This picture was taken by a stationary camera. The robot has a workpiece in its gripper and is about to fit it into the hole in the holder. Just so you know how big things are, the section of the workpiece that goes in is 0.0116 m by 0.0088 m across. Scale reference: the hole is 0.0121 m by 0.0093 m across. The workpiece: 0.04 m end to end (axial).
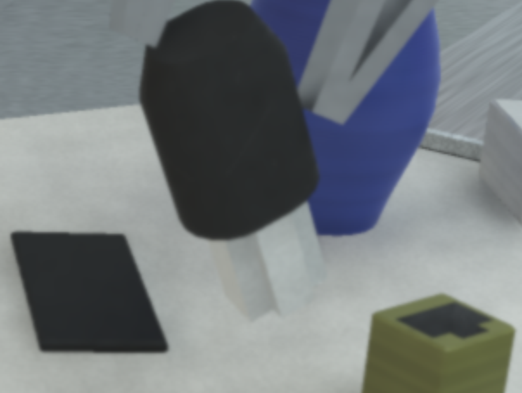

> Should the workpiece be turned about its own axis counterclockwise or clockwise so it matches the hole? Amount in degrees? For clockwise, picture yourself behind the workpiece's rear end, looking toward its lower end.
counterclockwise, 14°

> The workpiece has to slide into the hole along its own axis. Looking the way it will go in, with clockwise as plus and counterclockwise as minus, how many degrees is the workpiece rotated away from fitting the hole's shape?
+14°

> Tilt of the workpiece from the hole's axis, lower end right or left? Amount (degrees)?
right, 17°

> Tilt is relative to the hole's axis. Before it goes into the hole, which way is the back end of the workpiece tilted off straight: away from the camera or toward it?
The back end is tilted 21° toward the camera.

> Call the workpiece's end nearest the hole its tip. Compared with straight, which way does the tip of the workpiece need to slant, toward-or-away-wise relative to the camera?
Toward the camera

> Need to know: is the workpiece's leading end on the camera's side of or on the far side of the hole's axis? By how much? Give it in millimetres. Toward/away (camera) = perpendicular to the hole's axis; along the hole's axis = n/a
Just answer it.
camera's side, 11 mm

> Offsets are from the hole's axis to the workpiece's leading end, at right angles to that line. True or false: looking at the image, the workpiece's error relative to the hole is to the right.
False

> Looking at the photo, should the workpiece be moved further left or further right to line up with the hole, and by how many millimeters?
Further right, 22 mm
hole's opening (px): (444, 319)
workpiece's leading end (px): (277, 289)
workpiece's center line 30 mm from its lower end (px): (220, 99)
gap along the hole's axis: 6 mm
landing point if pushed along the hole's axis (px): (272, 330)
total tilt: 27°
